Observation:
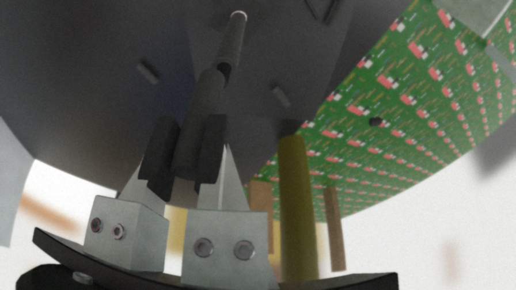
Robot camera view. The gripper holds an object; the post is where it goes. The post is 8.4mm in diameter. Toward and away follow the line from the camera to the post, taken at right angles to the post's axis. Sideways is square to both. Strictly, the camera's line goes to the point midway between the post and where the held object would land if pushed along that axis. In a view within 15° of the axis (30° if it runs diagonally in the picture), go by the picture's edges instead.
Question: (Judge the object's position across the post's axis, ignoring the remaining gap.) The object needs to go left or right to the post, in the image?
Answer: Right

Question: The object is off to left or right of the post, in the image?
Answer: Left

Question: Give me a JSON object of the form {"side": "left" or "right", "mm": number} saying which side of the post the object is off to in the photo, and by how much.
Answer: {"side": "left", "mm": 4}

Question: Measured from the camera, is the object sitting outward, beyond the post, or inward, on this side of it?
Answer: Inward

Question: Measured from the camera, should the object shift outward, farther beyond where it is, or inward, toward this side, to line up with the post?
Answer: Outward

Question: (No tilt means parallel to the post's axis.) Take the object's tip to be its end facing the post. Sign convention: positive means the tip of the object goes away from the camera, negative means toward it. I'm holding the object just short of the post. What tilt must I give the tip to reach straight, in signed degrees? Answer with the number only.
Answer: 3
